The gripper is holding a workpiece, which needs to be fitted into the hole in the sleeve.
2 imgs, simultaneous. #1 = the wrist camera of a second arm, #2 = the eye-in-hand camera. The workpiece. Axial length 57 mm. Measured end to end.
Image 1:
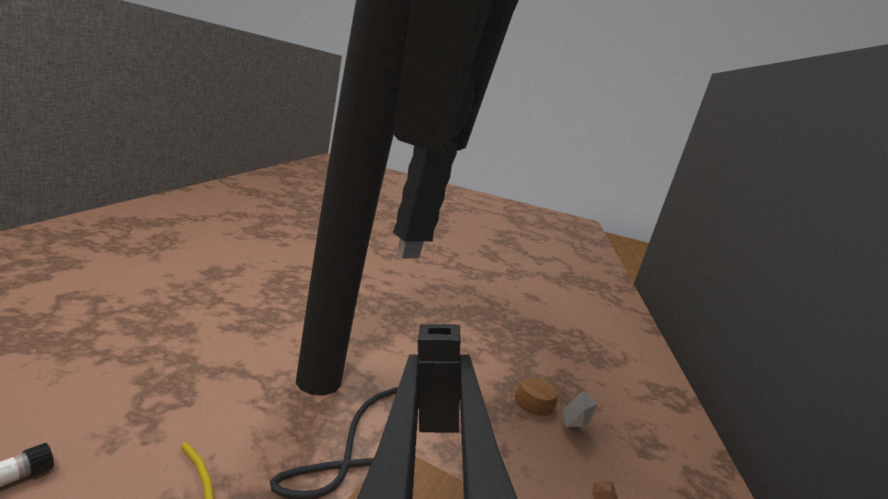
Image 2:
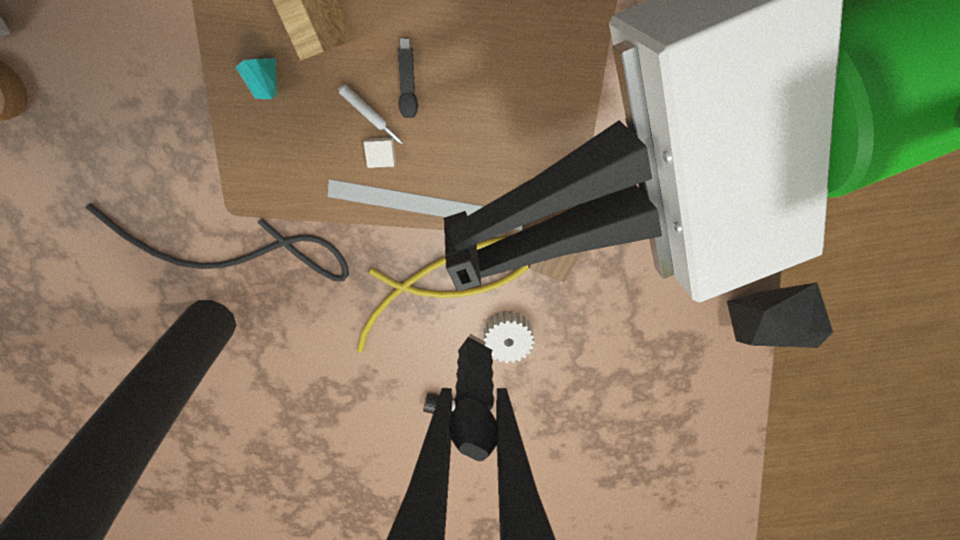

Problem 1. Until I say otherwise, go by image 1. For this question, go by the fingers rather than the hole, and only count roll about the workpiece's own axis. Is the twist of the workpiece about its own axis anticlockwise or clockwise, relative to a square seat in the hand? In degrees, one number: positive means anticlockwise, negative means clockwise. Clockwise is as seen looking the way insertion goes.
-32
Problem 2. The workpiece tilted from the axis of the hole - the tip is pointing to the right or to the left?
left
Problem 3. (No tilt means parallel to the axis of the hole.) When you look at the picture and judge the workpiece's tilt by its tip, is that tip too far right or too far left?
The tip is too far left.
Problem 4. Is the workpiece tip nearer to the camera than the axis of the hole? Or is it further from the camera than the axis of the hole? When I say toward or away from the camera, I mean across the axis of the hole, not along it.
further
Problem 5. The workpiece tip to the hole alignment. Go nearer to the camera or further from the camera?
nearer
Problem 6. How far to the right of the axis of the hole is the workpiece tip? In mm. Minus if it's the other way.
-10
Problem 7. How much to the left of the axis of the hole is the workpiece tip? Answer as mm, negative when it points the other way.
10
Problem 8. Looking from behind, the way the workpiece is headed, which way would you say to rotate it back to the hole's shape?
Clockwise.
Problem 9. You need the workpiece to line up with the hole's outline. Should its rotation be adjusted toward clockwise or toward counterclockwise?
It should be adjusted toward clockwise.
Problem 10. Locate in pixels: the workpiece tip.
(407, 256)
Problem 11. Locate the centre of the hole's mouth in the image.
(439, 331)
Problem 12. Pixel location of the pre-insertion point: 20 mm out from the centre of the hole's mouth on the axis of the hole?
(439, 274)
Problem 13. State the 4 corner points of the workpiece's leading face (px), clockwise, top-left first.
(395, 254), (413, 253), (419, 258), (401, 258)
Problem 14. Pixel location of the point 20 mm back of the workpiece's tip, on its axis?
(423, 196)
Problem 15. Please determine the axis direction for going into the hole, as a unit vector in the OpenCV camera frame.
[0.00, 0.95, 0.32]
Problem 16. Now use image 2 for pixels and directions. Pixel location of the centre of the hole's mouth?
(463, 276)
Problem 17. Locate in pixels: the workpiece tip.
(475, 340)
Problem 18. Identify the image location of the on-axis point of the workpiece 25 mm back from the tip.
(474, 381)
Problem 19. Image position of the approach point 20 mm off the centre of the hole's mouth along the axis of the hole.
(466, 311)
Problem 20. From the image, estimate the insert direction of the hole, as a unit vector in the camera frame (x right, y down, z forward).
[-0.07, -0.63, 0.77]
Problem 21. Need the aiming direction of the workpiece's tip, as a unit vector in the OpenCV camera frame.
[0.00, -0.42, 0.91]
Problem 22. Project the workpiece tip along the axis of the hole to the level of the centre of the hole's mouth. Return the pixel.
(471, 294)
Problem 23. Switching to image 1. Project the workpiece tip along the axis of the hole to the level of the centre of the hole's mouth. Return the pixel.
(409, 330)
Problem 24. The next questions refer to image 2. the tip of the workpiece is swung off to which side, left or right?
right
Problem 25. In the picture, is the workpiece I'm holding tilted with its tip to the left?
No
